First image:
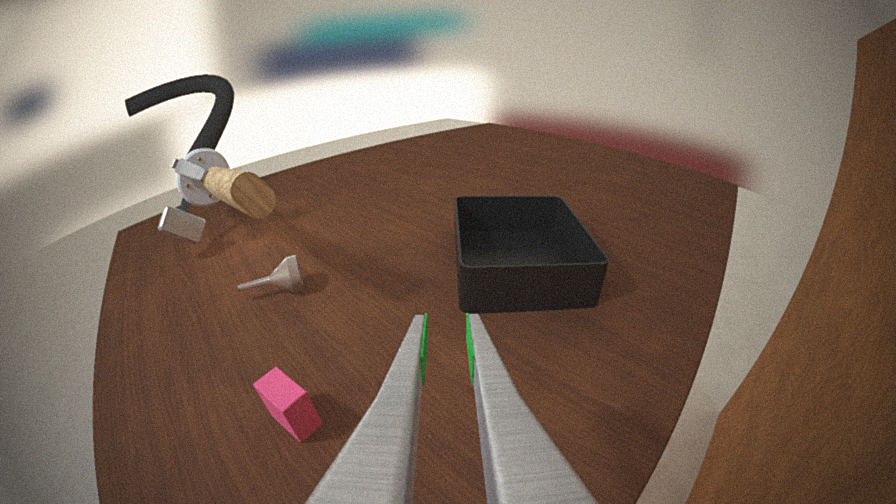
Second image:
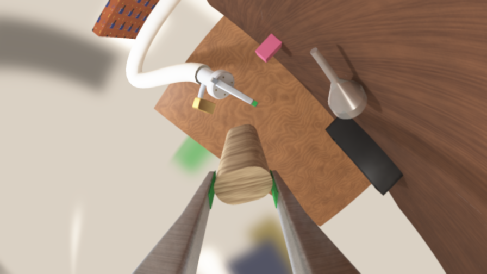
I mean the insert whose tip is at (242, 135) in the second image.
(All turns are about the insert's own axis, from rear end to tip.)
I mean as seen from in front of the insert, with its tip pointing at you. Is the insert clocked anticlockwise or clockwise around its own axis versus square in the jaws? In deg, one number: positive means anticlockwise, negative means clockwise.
-15
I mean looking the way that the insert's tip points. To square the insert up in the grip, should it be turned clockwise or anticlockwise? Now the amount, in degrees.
Clockwise, 15°
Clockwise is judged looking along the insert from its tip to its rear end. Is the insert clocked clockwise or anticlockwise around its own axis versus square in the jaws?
Clockwise
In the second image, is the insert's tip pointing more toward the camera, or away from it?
Away
